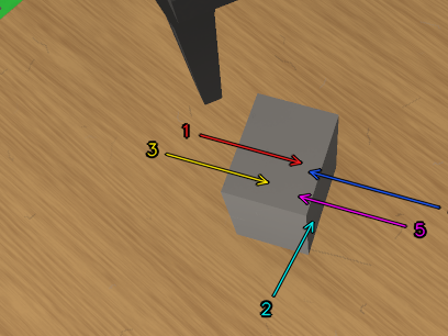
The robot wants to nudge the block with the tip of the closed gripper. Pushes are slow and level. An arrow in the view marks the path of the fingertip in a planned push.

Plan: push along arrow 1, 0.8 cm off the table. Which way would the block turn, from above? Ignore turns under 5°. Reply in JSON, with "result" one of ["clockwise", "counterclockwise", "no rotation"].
{"result": "clockwise"}

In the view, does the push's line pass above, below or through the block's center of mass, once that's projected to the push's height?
Above it

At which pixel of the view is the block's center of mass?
[284, 178]

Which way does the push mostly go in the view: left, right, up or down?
right

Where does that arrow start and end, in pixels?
From [200, 135] to [300, 162]
